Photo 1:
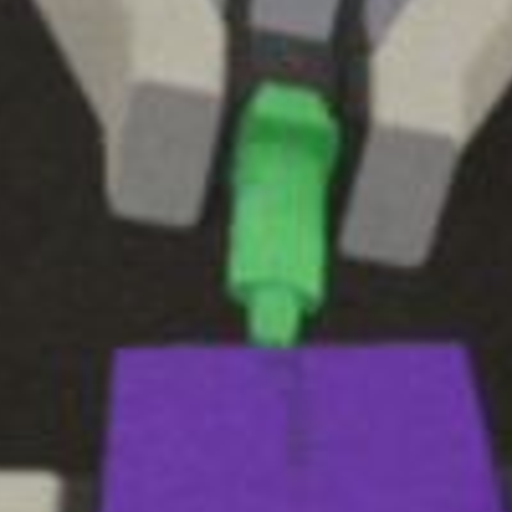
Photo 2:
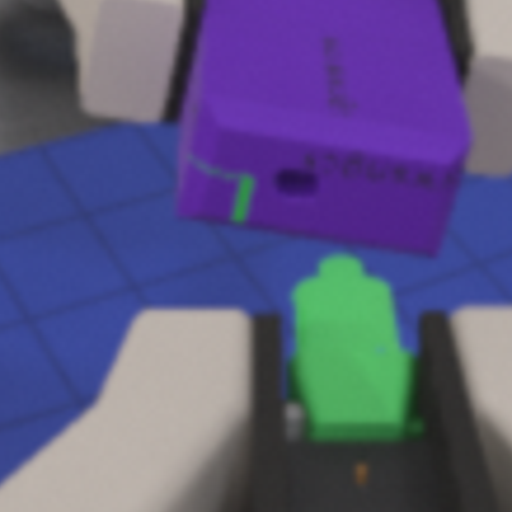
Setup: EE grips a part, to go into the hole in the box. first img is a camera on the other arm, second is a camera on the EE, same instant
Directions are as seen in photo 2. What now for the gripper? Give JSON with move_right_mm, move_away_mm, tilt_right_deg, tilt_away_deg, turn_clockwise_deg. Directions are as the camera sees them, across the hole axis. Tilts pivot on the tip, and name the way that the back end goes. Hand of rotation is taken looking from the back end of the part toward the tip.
{"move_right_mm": -3.7, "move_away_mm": -2.0, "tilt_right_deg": 1, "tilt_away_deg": 11, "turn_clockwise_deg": 11}
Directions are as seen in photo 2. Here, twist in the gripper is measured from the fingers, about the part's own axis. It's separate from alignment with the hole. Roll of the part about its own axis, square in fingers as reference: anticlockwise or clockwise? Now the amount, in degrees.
Unclear from this view: probably between 17° clockwise and 11° anticlockwise. I'd look again from closer, or from another side.
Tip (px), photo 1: [271, 346]
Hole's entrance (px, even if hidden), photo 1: [322, 407]
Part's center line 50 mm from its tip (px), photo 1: [287, 70]
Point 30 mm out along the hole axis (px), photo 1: [306, 255]
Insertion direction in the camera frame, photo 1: [0.00, 0.38, -0.92]
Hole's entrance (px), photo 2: [296, 185]
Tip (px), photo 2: [339, 262]
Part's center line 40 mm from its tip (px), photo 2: [356, 453]
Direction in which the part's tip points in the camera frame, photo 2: [0.01, -0.19, 0.98]
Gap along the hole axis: 12.6 mm
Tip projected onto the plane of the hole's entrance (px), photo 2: [332, 197]
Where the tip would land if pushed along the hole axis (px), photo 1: [275, 416]
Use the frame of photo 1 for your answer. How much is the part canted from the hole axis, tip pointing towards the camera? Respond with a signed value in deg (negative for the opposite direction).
-10
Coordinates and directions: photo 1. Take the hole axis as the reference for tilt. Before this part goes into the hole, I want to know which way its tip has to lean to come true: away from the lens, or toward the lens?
Toward the lens
